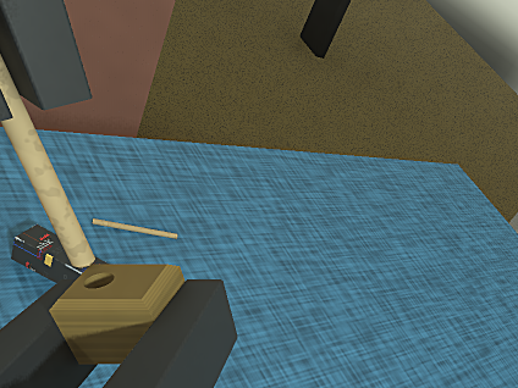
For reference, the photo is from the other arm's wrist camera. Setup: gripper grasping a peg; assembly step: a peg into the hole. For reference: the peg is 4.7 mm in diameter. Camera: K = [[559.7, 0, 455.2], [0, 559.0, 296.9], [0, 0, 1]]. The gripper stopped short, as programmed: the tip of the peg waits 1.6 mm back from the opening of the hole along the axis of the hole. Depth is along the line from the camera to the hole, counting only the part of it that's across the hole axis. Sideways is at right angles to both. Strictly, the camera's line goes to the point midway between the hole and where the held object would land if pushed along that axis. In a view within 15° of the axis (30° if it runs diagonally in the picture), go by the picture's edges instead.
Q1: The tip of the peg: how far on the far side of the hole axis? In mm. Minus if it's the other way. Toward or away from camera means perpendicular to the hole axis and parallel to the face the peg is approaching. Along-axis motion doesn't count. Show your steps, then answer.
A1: Tip at (84, 263), hole at (99, 280)
Gap along the axis ≈ 1.6 mm
Pushed straight in, it lands at (87, 269)
Its miss has a component of 14.3 px away from the camera
Scale that way ≈ 2.2 px/mm
Offset = 14.3 / 2.2 = 6.5 mm
Answer: 6.5
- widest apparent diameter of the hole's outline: 32 px
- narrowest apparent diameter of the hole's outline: 14 px
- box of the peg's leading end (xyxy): [76, 259, 93, 267]
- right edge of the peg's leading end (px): (93, 260)
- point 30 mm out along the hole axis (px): (38, 152)
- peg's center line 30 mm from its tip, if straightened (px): (22, 135)
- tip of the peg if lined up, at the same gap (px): (96, 274)
